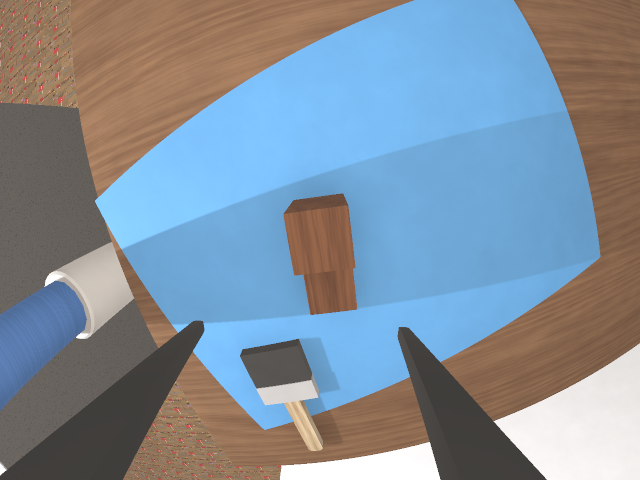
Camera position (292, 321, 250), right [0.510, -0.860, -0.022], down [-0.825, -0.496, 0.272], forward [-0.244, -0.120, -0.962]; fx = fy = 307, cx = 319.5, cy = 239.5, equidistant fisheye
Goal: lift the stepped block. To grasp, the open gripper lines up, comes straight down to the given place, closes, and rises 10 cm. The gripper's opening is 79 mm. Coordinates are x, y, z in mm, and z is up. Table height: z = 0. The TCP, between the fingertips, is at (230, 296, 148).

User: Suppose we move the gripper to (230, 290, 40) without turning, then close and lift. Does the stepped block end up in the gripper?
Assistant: Yes

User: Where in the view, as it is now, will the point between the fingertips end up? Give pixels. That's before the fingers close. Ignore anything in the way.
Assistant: (319, 253)

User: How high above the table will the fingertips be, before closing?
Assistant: 40 mm
